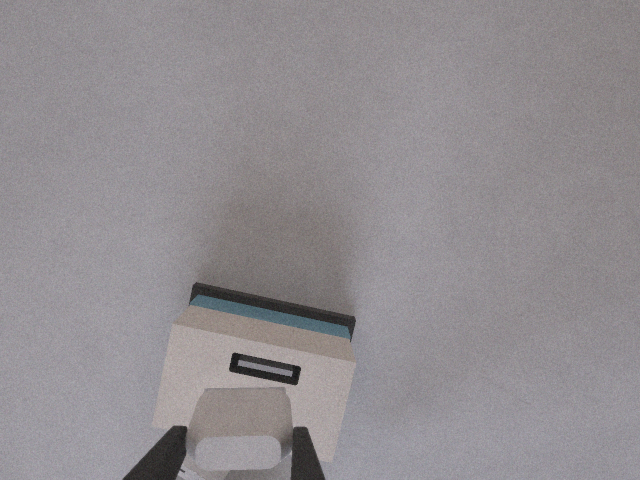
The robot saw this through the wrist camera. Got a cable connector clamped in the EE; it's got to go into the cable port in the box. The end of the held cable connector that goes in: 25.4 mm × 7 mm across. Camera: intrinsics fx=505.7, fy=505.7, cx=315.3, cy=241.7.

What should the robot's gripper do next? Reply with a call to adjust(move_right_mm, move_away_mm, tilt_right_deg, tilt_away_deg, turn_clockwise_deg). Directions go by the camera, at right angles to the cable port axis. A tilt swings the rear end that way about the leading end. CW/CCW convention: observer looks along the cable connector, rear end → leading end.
adjust(4.1, -0.2, -4, 1, 12)
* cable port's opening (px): [265, 369]
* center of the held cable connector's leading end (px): [245, 398]
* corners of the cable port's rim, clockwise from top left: [232, 352], [301, 366], [297, 385], [228, 371]
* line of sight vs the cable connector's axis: 23.6 deg
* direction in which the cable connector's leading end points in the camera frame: [-0.09, -0.11, 0.99]
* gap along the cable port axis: 27 mm
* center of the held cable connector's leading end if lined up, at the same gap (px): [258, 400]
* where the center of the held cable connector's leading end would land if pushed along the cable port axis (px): [253, 367]
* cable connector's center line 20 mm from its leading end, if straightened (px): [236, 428]
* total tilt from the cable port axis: 3.7 deg
